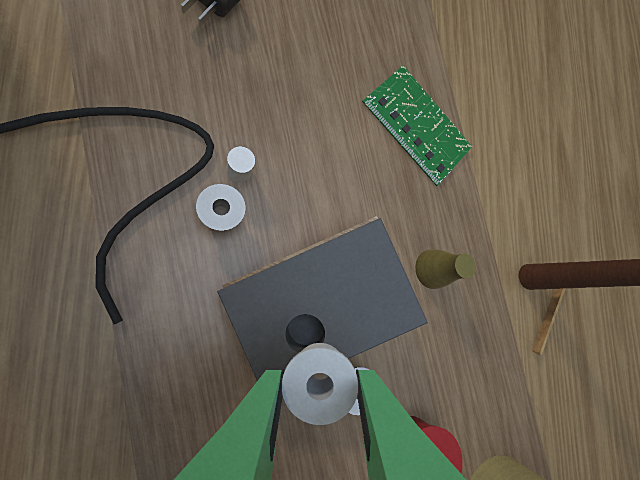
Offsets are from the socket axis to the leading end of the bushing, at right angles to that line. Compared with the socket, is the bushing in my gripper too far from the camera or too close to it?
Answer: It's too far from the camera.
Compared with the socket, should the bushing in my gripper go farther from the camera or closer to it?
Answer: It should go closer to the camera.
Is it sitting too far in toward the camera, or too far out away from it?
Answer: Too far out away from it
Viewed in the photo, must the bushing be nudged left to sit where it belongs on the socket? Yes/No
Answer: Yes
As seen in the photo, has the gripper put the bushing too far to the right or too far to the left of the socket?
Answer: It has put it too far to the right.
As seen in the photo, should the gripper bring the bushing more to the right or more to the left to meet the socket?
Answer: It should bring it more to the left.
